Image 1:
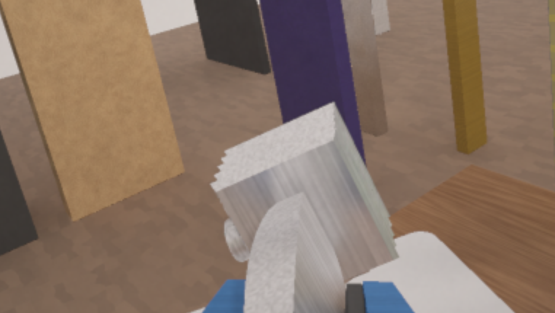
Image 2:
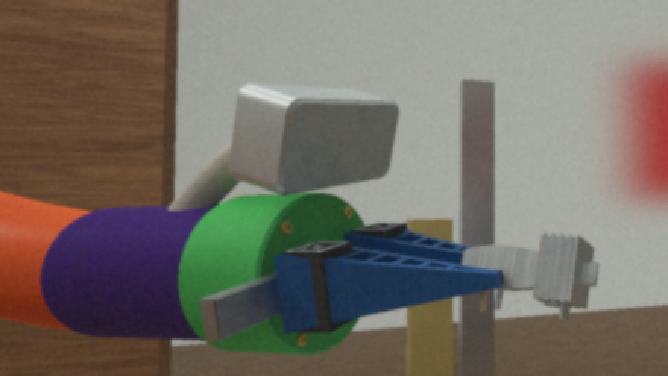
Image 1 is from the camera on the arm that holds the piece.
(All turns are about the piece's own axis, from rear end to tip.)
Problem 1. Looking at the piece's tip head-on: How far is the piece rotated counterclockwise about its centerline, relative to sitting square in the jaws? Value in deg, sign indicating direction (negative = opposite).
-26
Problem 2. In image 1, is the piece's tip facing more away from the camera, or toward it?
away
